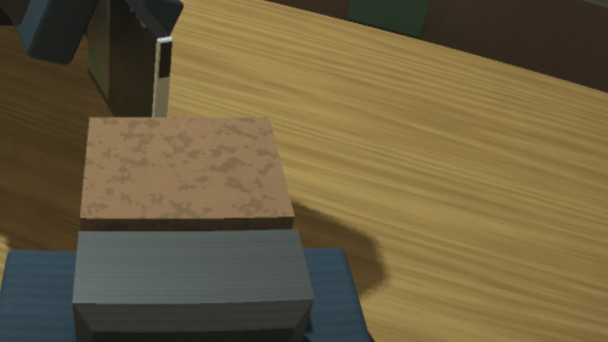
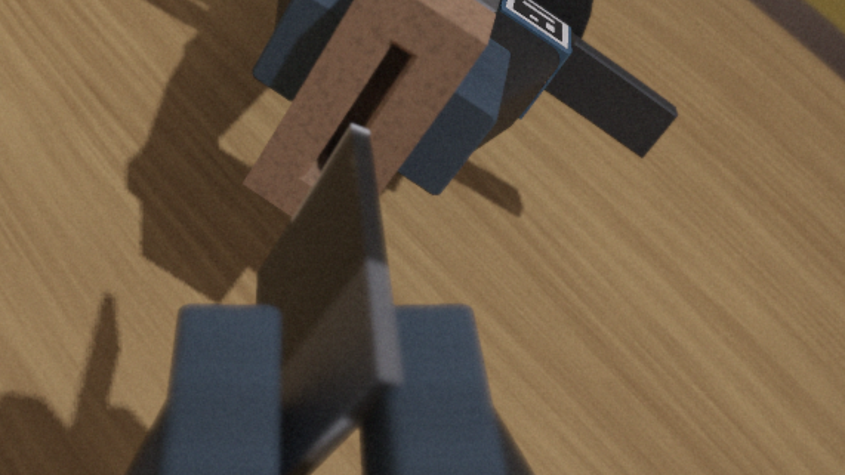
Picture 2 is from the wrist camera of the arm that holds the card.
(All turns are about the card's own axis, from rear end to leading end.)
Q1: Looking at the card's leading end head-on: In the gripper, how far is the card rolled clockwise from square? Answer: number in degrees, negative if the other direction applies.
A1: -24
